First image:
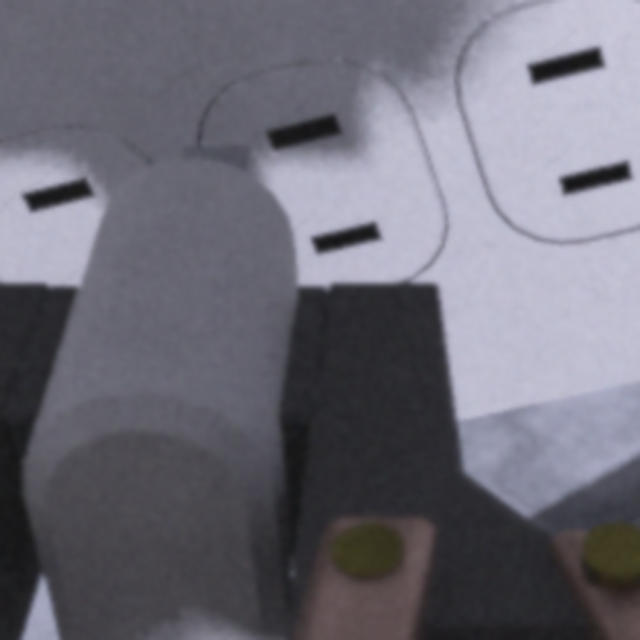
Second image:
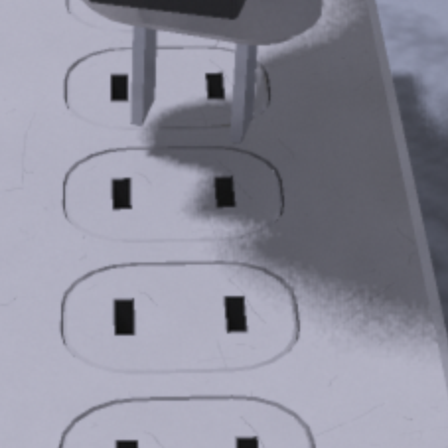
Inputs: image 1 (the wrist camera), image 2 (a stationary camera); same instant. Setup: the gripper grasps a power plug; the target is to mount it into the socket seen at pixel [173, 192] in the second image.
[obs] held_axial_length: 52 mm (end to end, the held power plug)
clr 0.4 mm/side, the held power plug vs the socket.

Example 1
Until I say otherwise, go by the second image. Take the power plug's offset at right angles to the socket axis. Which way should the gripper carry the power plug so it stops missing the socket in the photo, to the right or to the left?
It should carry it to the left.
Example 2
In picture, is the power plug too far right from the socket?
Yes
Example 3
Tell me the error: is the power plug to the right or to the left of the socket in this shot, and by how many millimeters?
To the right, 2 millimeters
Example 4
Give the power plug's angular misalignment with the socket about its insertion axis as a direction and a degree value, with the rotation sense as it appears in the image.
clockwise 16 deg
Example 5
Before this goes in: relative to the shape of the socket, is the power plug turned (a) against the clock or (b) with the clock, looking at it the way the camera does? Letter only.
b
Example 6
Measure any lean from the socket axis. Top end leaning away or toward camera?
toward
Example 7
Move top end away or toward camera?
away
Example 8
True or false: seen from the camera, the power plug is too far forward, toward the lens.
False
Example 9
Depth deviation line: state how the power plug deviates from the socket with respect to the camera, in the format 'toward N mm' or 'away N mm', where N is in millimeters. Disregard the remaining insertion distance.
away 9 mm
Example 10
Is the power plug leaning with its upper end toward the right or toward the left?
Its upper end is leaning toward the right.
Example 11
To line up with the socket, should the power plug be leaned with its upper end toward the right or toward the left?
Its upper end should be leaned toward the left.
